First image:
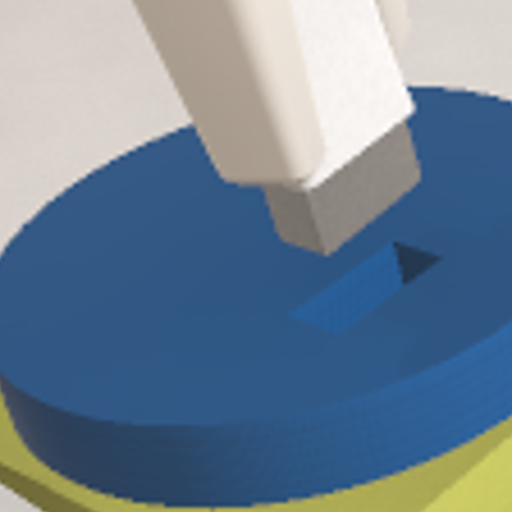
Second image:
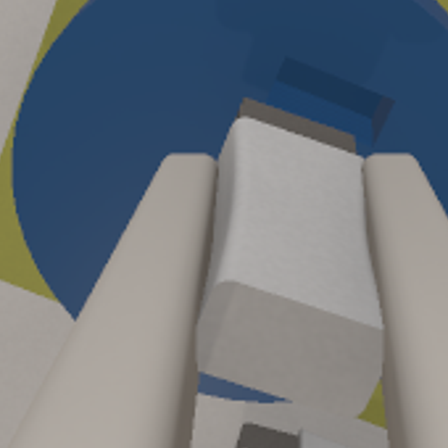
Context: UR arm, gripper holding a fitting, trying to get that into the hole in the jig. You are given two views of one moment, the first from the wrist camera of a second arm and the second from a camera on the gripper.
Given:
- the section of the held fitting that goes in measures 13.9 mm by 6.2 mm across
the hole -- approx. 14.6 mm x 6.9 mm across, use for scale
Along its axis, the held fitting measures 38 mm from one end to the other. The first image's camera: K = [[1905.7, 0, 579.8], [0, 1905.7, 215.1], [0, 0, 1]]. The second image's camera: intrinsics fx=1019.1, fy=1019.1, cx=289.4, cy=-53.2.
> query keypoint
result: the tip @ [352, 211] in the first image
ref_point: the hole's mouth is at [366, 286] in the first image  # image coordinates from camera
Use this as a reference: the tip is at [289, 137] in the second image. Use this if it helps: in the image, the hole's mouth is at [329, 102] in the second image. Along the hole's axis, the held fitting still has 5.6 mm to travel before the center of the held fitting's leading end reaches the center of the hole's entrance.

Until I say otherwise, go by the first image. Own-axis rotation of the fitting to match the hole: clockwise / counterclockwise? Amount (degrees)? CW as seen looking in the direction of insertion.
Clockwise, 1°

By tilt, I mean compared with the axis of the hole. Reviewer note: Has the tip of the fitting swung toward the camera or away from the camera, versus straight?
The tip has swung 2° away from the camera.

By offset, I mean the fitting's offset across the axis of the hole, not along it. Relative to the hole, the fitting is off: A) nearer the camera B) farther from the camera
B

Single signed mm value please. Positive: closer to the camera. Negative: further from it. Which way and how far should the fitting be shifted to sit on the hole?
5

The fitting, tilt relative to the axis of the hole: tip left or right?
Right

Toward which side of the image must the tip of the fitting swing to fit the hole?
Left

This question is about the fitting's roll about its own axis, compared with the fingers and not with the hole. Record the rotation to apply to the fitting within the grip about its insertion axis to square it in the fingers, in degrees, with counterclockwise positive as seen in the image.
+21°

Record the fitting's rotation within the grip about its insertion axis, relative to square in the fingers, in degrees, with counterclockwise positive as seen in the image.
-21°
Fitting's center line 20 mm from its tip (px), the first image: [298, 32]
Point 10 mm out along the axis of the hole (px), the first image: [344, 197]
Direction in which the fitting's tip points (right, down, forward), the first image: [0.18, 0.82, 0.55]
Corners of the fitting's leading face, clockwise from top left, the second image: [246, 97], [350, 134], [332, 176], [228, 140]
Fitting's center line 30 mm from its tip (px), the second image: [289, 289]
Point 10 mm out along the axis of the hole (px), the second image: [328, 138]
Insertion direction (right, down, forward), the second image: [0.06, -0.26, 0.96]
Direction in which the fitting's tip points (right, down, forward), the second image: [0.00, -0.28, 0.96]
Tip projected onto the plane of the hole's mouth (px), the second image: [292, 117]
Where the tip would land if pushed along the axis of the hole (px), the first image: [364, 259]

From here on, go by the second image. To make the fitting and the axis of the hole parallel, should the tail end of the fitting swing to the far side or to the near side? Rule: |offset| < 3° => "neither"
neither
